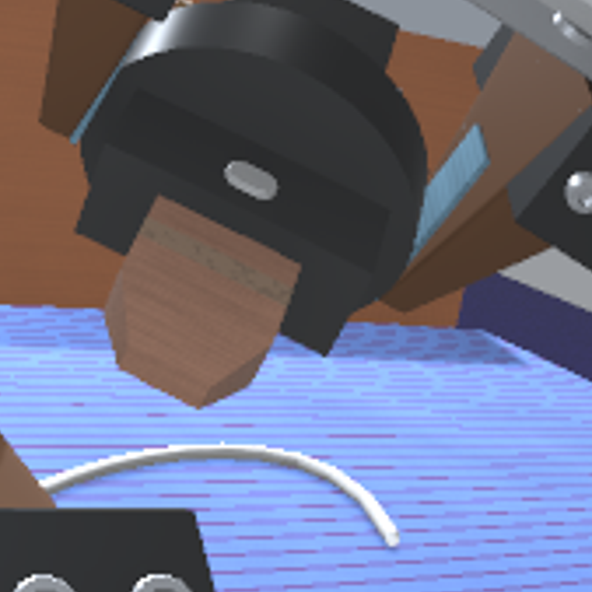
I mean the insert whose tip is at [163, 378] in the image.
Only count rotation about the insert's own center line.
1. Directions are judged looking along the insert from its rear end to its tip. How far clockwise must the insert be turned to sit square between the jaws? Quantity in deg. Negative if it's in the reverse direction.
-11
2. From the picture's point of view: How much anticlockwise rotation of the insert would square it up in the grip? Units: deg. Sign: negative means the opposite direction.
-11
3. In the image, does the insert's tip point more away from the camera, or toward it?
toward
